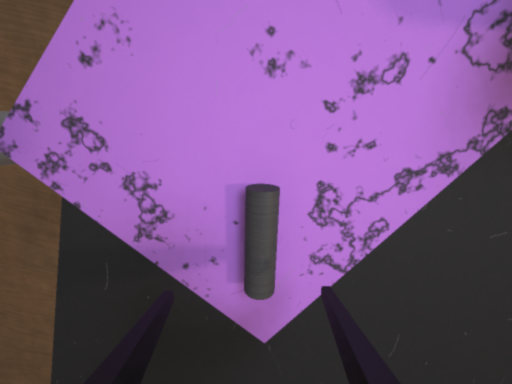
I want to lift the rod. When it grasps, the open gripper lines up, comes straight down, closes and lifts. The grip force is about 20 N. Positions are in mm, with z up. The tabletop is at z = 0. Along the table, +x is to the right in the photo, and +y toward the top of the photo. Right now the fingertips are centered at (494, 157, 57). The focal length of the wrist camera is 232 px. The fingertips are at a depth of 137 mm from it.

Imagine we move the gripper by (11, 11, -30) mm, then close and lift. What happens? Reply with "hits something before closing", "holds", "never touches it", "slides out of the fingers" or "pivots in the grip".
never touches it

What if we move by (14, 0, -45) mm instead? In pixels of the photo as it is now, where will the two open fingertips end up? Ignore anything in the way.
(212, 254) and (324, 251)

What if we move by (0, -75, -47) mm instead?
(200, 329) and (300, 327)

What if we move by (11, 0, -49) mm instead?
(209, 251) and (319, 248)

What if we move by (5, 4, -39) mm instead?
(198, 254) and (315, 250)

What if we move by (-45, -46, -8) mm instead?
(117, 342) and (245, 339)

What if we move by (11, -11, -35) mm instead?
(206, 275) and (323, 272)

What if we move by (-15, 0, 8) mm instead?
(142, 304) and (297, 300)
